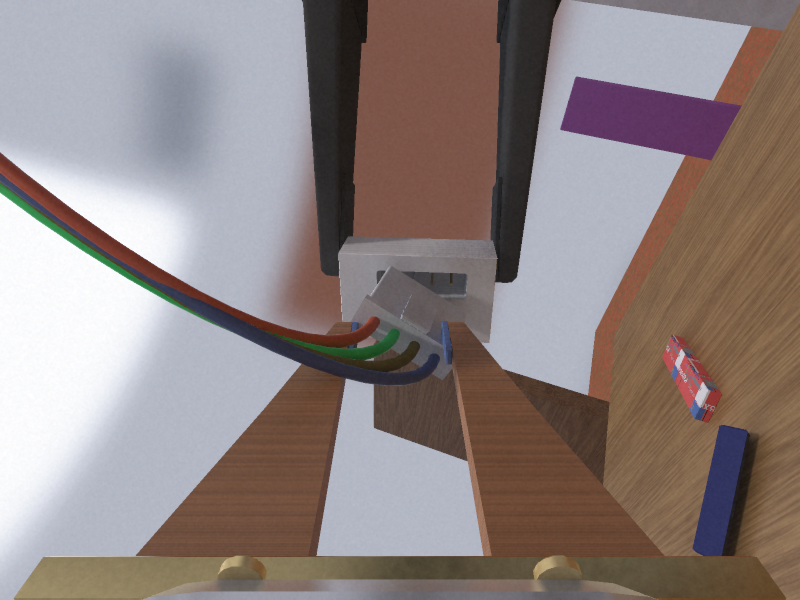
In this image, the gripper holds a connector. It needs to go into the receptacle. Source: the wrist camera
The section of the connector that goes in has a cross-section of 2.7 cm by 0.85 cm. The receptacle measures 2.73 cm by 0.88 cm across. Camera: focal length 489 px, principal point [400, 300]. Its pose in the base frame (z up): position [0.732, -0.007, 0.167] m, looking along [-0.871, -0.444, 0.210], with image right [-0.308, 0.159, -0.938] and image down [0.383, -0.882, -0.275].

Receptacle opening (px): [421, 285]
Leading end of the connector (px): [421, 299]
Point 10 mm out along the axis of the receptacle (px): [419, 299]
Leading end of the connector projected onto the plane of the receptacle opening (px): [422, 295]
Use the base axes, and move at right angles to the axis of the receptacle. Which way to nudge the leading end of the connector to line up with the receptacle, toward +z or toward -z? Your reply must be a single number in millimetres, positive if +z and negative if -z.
+0.8
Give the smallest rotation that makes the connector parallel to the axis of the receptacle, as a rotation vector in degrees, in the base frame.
[0, 7, 1]
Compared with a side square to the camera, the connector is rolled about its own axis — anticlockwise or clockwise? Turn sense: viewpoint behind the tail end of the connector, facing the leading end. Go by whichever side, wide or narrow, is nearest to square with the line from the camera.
Clockwise
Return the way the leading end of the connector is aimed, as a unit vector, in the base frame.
[-1.00, 0.01, 0.10]
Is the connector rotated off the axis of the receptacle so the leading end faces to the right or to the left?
Right
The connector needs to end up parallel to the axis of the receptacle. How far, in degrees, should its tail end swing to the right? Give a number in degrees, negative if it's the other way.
+7
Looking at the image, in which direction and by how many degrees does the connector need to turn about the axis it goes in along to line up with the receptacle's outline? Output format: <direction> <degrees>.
counterclockwise 29
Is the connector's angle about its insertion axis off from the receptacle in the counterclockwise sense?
No.
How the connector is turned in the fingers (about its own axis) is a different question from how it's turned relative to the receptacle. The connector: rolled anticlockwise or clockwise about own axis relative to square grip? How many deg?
Clockwise, 30°
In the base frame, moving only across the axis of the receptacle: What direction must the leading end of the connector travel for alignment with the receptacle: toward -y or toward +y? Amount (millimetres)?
+y, 3.1 mm
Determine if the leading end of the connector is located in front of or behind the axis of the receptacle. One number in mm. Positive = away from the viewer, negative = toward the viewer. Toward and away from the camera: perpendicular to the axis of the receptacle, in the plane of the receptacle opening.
+3.2
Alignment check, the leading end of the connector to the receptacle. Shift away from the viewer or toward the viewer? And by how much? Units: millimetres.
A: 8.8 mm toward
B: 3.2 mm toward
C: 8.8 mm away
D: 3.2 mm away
B
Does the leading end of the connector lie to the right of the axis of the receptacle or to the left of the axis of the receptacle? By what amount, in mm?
Right, 0.6 mm
